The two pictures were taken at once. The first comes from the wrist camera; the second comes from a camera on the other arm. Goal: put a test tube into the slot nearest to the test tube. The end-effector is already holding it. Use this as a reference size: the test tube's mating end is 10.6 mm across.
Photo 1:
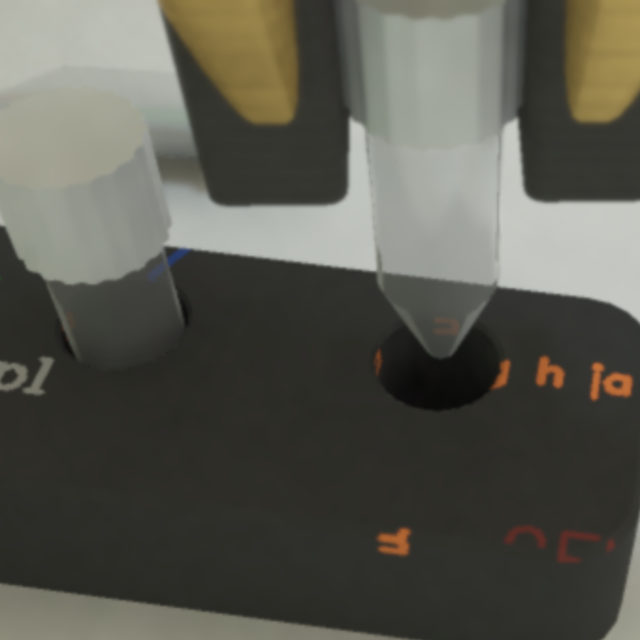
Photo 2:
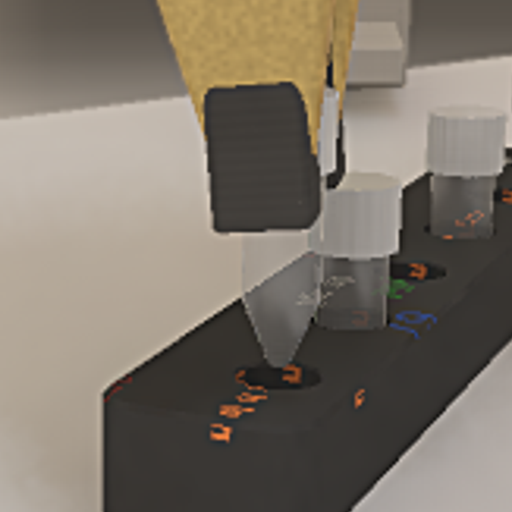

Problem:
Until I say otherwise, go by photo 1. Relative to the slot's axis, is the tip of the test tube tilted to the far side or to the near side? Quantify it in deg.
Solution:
0°
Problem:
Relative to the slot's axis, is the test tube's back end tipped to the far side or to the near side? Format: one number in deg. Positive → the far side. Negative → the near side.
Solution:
0
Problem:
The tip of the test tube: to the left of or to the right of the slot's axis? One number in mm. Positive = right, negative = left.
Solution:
0
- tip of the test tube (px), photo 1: [440, 347]
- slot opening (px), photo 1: [438, 359]
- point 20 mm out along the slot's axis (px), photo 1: [432, 191]
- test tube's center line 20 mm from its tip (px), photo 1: [435, 175]
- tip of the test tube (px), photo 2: [278, 364]
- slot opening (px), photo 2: [278, 375]
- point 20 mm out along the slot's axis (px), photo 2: [283, 234]
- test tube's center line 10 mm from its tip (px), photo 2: [280, 294]
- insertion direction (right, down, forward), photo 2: [0.03, 0.95, 0.32]
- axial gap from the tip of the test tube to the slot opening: 2 mm
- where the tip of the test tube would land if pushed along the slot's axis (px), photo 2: [278, 376]
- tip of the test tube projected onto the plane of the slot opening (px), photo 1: [441, 359]
